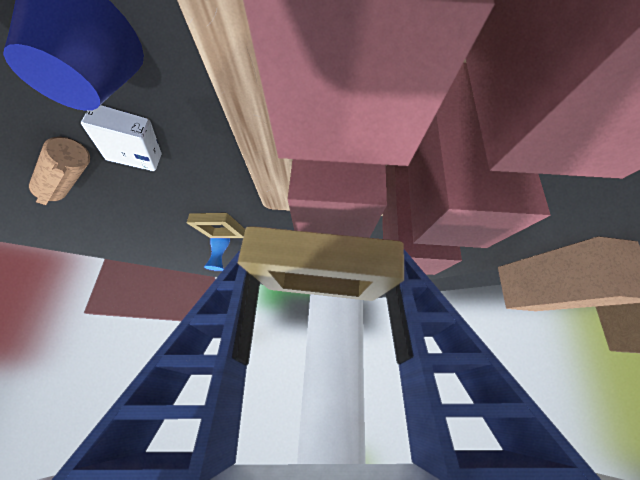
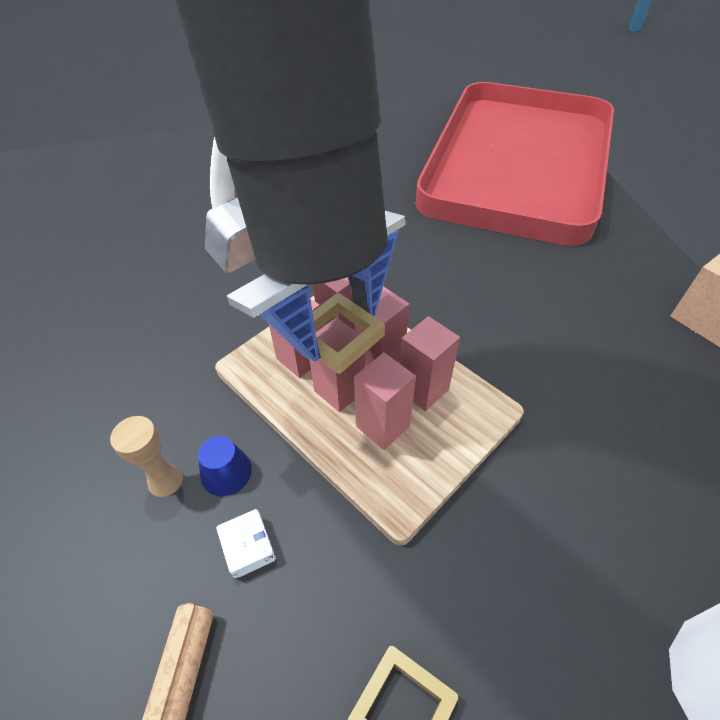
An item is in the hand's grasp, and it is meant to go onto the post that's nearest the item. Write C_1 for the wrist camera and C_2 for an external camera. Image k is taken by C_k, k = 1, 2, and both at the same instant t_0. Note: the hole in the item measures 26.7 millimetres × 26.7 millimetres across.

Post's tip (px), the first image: (333, 223)
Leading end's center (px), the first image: (323, 256)
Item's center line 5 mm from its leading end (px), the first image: (321, 272)
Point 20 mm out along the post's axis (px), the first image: (330, 289)
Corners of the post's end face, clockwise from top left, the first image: (287, 199), (386, 205), (367, 240), (295, 236)
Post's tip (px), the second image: (335, 338)
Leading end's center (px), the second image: (339, 336)
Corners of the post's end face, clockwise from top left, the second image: (306, 339), (336, 317), (365, 338), (335, 361)
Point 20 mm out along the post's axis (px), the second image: (334, 316)
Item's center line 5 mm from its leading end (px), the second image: (338, 331)
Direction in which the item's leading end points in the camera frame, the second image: [0.04, 0.60, 0.80]
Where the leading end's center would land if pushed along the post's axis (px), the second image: (339, 346)
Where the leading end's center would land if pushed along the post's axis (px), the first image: (324, 230)

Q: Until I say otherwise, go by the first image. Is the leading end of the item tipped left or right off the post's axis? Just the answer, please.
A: Right

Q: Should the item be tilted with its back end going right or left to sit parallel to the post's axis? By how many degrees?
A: Right, 3 degrees

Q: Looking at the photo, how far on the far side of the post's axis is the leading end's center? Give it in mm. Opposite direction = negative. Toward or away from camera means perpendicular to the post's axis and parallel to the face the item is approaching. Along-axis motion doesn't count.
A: 6.2

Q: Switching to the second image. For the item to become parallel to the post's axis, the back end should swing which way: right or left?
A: Right
